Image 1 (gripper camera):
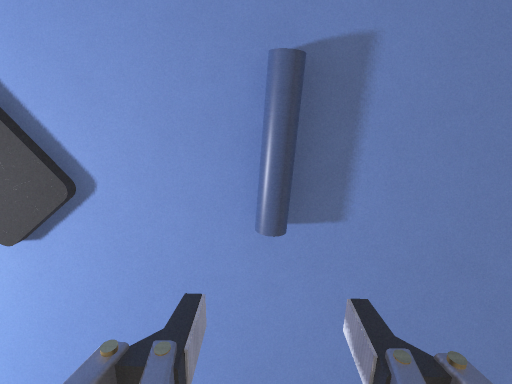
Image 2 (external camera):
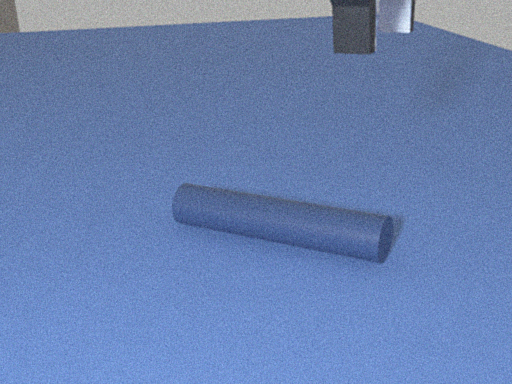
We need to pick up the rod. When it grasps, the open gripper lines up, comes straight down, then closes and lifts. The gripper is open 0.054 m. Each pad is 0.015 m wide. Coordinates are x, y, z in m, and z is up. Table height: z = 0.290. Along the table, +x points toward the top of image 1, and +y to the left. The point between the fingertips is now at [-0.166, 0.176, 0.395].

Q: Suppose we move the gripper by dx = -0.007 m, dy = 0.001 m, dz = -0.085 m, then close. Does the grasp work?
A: No.

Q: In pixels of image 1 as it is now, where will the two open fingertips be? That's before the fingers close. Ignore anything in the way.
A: [229, 233] and [306, 236]
